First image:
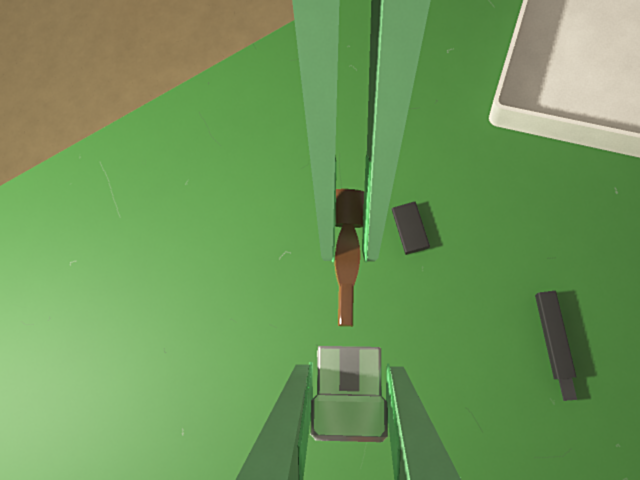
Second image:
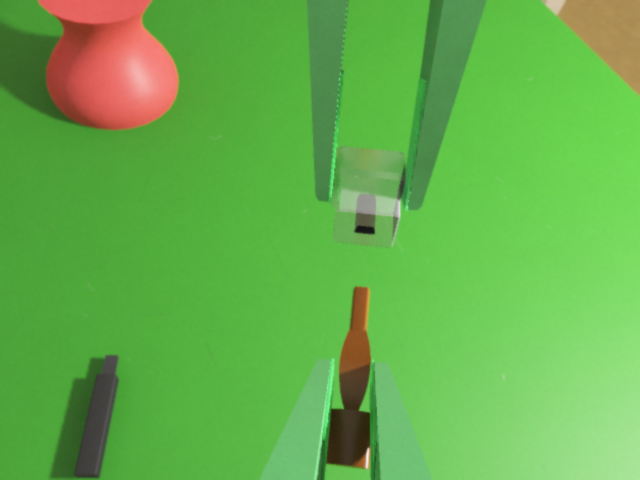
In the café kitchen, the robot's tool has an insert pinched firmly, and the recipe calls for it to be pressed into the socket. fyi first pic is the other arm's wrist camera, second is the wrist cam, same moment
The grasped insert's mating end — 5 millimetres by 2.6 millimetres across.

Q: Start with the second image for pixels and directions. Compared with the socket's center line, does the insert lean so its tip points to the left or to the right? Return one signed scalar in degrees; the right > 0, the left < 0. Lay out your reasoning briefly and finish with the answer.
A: Tip at (361, 288)
30 mm back along its center line: (352, 392)
If it were straight, that would be at (355, 387)
The difference has a component of 2.8 px to the left
At about 3.84 px/mm, that's 2.8 / 3.84 = 0.7 mm
Its rear end leans asin(0.7 / 30) = 1° that way, so its tip points to the right
So: 1
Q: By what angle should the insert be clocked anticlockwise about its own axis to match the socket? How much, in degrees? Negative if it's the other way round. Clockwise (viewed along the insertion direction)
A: -4
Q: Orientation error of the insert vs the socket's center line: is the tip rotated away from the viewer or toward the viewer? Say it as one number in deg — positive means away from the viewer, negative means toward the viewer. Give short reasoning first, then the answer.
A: If it were straight, the insert would be seen about 58° from end-on
It's seen about 66° from end-on
Its rear end leans 66 - 58 = 8° away from the viewer, so its tip points toward the viewer
So: -8
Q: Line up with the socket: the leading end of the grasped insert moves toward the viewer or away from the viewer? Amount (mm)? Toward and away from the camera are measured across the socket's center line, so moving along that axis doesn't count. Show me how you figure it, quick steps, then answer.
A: The second image: tip at (361, 288), socket at (365, 230)
The first image: tip at (345, 325), socket at (349, 347)
Let g be the gap along the axis, d the offset away from the second image's camera, and s the offset to the right in the second image
s ≈ -0.1 mm
In the second image it looks 17.1 mm out along the axis: 0.79 g + 0.62 d = 17.1
In the first image it looks 6.9 mm out along the axis: 1.0 g - 0.06 d = 6.9
Solving: g = 7.9 mm, d = 17.5 mm
So: toward, 17.5 mm
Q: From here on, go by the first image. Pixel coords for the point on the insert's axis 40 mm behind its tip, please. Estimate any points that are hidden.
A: (348, 212)
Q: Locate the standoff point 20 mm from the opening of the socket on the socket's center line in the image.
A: (349, 278)
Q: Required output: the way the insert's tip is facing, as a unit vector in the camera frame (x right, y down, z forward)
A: [-0.04, 0.92, -0.38]
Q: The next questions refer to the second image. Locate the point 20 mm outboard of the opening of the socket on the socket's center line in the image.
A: (361, 292)
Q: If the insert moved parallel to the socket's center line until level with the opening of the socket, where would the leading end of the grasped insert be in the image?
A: (362, 265)
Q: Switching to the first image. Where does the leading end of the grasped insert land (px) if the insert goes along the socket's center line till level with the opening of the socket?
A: (345, 350)
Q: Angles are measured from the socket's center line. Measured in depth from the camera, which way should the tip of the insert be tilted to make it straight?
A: Away from the camera
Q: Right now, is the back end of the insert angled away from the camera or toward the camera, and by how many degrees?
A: Away from the camera, 8 degrees
